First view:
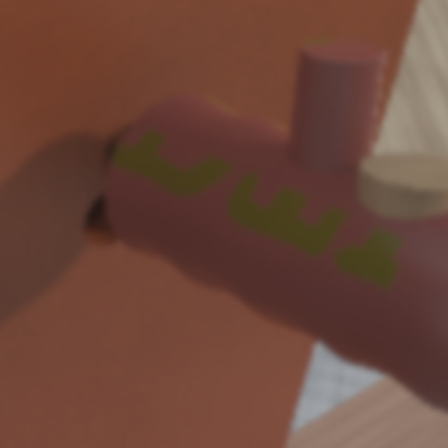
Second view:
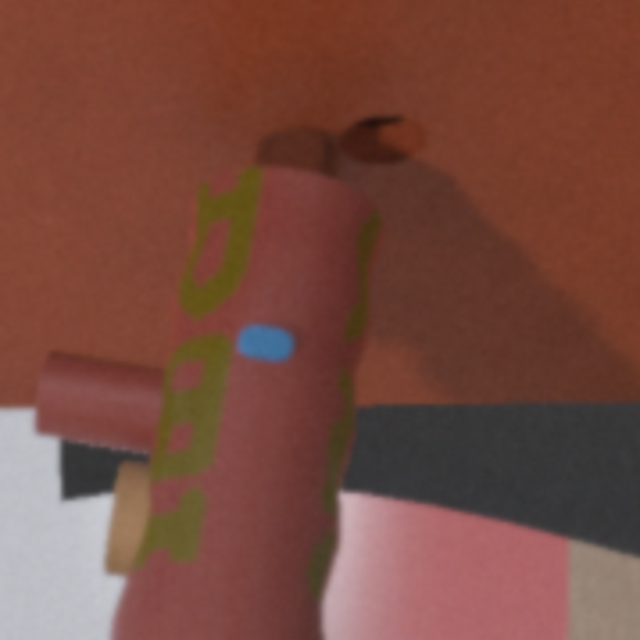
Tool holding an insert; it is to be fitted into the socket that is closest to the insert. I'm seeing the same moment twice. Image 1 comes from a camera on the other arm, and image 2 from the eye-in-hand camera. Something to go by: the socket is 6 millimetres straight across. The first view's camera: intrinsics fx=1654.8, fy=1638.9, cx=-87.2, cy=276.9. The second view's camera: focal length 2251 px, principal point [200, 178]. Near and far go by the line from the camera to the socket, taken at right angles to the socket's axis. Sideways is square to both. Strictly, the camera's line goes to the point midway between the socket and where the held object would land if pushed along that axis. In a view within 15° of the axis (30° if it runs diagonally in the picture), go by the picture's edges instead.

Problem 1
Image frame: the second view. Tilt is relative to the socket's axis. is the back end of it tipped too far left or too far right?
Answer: left
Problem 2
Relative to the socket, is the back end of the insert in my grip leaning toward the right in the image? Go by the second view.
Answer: No
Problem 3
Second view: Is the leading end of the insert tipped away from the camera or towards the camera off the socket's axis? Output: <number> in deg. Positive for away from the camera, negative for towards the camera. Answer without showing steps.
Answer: -1
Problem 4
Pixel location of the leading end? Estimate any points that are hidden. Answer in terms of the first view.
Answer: [130, 156]
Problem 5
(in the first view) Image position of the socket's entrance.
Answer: [113, 214]
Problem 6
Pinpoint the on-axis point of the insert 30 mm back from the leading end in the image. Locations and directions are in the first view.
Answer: [427, 291]
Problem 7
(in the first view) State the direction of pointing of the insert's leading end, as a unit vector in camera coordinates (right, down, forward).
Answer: [-0.52, -0.34, 0.78]
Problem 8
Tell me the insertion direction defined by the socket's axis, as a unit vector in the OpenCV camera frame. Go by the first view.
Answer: [-0.54, -0.50, 0.67]
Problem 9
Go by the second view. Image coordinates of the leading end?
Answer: [298, 151]
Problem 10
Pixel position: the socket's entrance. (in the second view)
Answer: [383, 140]
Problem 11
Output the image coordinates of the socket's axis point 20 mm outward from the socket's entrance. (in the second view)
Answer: [407, 408]
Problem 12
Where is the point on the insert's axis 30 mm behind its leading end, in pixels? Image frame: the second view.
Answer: [228, 572]
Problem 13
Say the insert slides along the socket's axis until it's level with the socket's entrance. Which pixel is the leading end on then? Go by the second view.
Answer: [298, 142]
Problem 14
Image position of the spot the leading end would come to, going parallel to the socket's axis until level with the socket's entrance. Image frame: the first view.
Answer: [125, 152]
